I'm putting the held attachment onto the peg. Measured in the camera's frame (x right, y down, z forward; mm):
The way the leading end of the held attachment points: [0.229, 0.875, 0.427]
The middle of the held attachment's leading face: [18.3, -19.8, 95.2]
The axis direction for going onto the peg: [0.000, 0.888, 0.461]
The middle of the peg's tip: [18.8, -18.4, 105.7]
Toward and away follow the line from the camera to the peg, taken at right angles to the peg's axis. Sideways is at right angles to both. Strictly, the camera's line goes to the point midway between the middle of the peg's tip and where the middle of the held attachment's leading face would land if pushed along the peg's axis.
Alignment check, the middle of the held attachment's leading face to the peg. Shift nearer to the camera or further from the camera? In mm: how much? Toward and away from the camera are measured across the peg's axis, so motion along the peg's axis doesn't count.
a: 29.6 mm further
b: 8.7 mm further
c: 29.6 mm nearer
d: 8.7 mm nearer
b
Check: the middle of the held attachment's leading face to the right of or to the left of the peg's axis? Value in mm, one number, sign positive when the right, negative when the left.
1.1
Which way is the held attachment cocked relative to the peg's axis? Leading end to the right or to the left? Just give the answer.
right
